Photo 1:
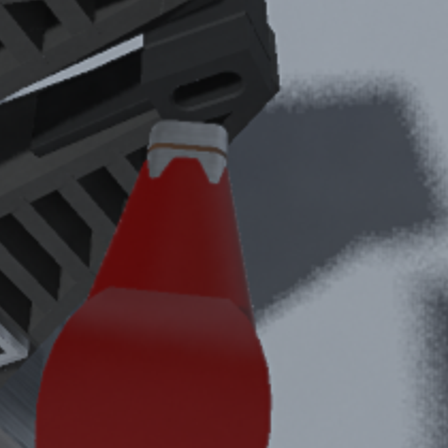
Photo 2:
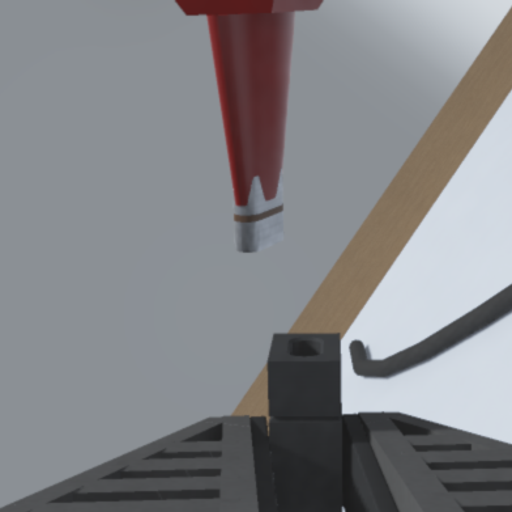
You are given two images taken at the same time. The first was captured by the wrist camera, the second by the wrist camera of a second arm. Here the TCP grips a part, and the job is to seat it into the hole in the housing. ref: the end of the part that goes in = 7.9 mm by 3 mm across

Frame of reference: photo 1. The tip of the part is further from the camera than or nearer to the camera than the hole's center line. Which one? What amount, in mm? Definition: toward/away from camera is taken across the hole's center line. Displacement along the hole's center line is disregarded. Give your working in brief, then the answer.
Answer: Photo 1: tip at (189, 132), hole at (207, 91)
Photo 2: tip at (259, 244), hole at (305, 346)
Let g be the gap along the axis, d the offset away from photo 1's camera, and s the offset to the right in photo 1
s ≈ -1.9 mm
In photo 1 it looks 4.1 mm out along the axis: 0.65 g + 0.76 d + 0.01 s = 4.1
In photo 2 it looks 11.3 mm out along the axis: 0.97 g - 0.1 d + 0.22 s = 11.3
Solving: g = 11.6 mm, d = -4.5 mm
=> Nearer, 4.5 mm
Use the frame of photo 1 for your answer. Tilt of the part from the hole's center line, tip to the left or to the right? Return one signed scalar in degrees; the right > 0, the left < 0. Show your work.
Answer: Tip at (189, 132)
30 mm back along its center line: (161, 379)
If it were straight, that would be at (189, 373)
The difference has a component of 28.5 px to the left
At about 11.91 px/mm, that's 28.5 / 11.91 = 2.4 mm
Its back end leans asin(2.4 / 30) = 5° that way, so its tip points to the right
=> +5
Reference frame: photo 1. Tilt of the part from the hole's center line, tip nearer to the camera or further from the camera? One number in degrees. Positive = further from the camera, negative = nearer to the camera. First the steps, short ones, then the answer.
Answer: Tip at (189, 132)
30 mm back along its center line: (161, 379)
If it were straight, that would be at (189, 373)
The difference has a component of 7.0 px further from the camera
At about 7.03 px/mm, that's 7.0 / 7.03 = 1.0 mm
Its back end leans asin(1.0 / 30) = 2° that way, so its tip points nearer to the camera
=> -2
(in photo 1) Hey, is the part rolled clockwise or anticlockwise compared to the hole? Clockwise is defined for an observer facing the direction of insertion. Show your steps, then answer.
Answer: Across its tip, its midline runs from (151, 128) to (228, 135)
Matched to the hole, that would run from (155, 140) to (225, 123)
So it's rolled about 25° clockwise
=> Clockwise
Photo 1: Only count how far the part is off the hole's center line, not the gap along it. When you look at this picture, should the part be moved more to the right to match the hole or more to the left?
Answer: right
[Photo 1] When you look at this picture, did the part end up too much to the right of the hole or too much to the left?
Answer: left
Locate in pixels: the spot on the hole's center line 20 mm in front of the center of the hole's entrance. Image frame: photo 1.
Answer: (209, 221)
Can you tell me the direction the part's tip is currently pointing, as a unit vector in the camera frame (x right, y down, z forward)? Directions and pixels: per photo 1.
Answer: [0.15, -0.71, 0.69]
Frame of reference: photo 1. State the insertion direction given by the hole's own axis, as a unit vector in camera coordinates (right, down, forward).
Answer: [0.08, -0.68, 0.73]
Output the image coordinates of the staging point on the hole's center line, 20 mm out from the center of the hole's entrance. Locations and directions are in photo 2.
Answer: (302, 167)
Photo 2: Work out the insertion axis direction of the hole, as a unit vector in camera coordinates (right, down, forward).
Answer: [0.03, 0.98, 0.21]
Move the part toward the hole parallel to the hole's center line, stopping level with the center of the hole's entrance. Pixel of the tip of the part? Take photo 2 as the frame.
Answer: (262, 346)
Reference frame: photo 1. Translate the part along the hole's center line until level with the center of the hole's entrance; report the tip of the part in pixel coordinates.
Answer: (190, 60)
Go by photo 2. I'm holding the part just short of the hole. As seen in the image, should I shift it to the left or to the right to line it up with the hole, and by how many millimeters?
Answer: To the right, 4.9 mm
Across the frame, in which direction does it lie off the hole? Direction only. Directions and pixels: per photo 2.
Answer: left
